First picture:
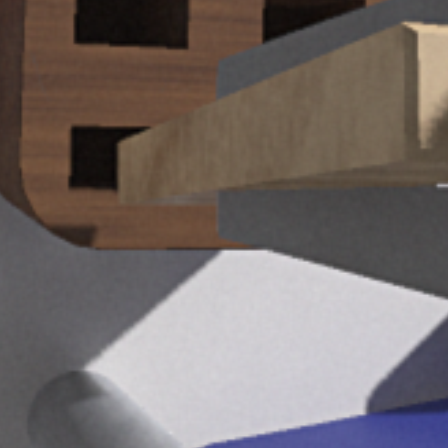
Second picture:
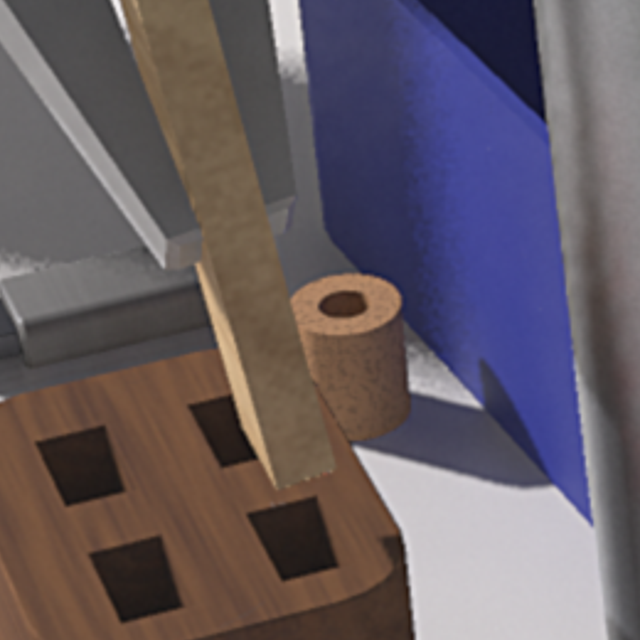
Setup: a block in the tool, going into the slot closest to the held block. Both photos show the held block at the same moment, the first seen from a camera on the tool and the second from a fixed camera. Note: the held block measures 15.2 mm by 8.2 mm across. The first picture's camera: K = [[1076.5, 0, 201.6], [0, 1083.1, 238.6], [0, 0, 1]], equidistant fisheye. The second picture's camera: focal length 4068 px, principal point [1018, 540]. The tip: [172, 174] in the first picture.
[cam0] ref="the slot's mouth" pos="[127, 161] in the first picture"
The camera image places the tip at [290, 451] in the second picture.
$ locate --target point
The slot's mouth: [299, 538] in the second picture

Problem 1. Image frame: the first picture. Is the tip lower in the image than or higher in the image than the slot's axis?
Lower
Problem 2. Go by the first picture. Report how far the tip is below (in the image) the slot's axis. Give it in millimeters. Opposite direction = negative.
+1.2
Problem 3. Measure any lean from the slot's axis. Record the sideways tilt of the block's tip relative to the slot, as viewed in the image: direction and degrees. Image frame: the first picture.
Right, 2°
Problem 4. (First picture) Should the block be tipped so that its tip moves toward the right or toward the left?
Its tip should move toward the left.
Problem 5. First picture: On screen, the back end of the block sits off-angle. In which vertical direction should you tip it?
Down
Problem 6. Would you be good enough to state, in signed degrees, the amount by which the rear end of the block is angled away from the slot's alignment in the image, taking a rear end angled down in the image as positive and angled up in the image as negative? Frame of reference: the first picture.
-7°
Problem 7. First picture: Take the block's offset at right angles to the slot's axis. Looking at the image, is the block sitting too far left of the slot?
No
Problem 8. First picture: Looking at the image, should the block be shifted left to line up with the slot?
Yes
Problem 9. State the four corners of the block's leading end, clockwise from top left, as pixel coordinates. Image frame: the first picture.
[122, 148], [222, 150], [222, 200], [122, 199]
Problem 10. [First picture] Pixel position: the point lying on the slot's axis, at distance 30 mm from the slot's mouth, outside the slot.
[188, 176]
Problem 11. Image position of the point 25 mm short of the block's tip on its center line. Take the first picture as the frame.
[228, 161]
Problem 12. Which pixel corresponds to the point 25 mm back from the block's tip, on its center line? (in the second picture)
[248, 300]
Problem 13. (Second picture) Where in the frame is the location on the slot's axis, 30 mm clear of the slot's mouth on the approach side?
[275, 348]
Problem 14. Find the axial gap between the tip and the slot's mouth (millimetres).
11.5
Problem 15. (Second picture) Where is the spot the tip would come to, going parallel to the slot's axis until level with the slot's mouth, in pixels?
[299, 522]
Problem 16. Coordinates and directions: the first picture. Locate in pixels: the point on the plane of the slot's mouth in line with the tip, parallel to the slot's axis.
[150, 168]
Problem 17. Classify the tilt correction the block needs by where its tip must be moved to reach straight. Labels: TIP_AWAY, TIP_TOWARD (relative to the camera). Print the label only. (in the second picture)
TIP_TOWARD
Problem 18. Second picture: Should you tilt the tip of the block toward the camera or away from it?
toward
